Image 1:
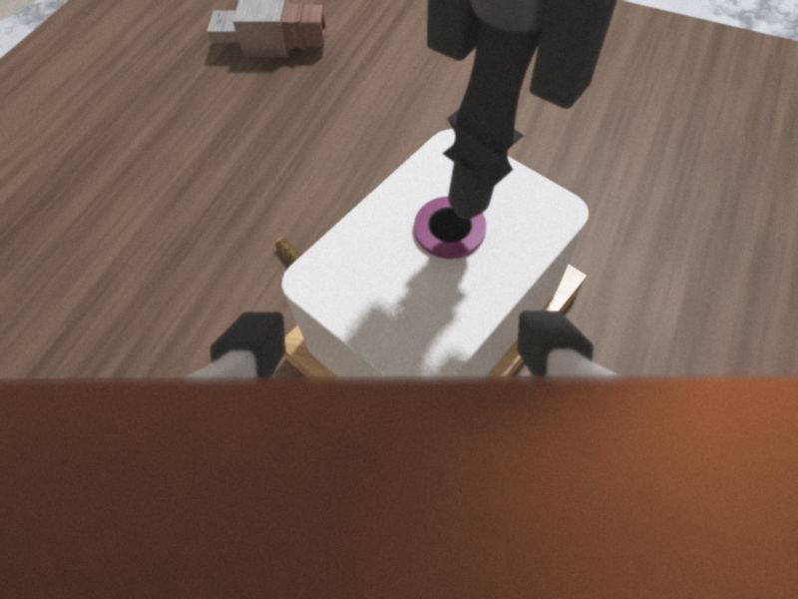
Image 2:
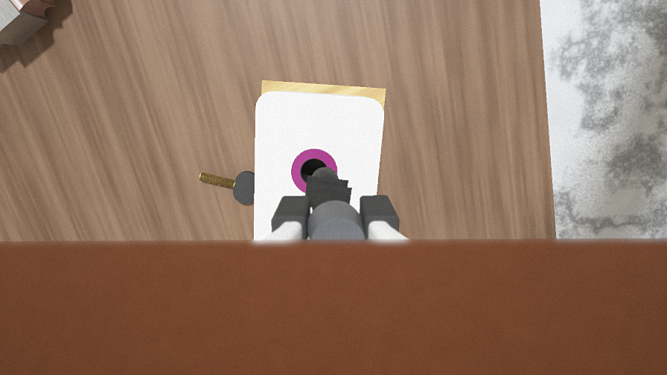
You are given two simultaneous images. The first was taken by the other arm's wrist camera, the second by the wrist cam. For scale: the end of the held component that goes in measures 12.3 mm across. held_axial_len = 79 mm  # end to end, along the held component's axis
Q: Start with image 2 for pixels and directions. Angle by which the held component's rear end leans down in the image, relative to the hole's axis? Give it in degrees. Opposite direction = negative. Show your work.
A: Tip at (324, 177)
50 mm back along its center line: (331, 210)
If it were straight, that would be at (320, 211)
The difference has a component of 1.0 px up in the image
At about 2.84 px/mm, that's 1.0 / 2.84 = 0.4 mm
Its rear end leans asin(0.4 / 50) = 0° that way
Answer: 0
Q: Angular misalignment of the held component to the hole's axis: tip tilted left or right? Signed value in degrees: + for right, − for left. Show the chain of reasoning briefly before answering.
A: Tip at (324, 177)
50 mm back along its center line: (331, 210)
If it were straight, that would be at (320, 211)
The difference has a component of 10.7 px right
At about 2.98 px/mm, that's 10.7 / 2.98 = 3.6 mm
Its rear end leans asin(3.6 / 50) = 4° that way, so its tip points left
Answer: -4
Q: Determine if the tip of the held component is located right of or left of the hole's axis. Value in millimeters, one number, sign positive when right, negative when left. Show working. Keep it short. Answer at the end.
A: Tip at (324, 177), hole at (314, 172)
Gap along the axis ≈ 11.1 mm
Pushed straight in, it lands at (324, 172)
Its miss has a component of 10.7 px right
Scale that way ≈ 2.04 px/mm
Offset = 10.7 / 2.04 = 5.2 mm
Answer: +5.2
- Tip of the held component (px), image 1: (466, 210)
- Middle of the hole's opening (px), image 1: (450, 224)
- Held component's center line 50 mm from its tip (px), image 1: (497, 72)
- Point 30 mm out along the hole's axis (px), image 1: (455, 157)
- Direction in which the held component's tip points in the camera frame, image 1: [-0.03, 0.45, 0.89]
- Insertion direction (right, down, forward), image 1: [0.03, 0.49, 0.87]
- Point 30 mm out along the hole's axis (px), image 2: (310, 187)
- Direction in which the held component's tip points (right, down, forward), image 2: [-0.07, -0.25, 0.97]
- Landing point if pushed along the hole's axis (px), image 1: (463, 232)
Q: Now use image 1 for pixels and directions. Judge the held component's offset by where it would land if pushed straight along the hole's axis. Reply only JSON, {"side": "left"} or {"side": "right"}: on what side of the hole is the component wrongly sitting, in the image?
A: {"side": "right"}
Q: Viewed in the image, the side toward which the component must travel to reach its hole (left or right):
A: Left
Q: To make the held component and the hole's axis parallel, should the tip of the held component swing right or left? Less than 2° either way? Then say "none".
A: Right
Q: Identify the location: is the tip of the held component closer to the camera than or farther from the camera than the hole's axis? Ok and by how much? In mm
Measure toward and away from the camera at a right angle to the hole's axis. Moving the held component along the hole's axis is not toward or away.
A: Closer, 2.6 mm
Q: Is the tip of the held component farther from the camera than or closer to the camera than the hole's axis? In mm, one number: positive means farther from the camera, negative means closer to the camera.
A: -2.6
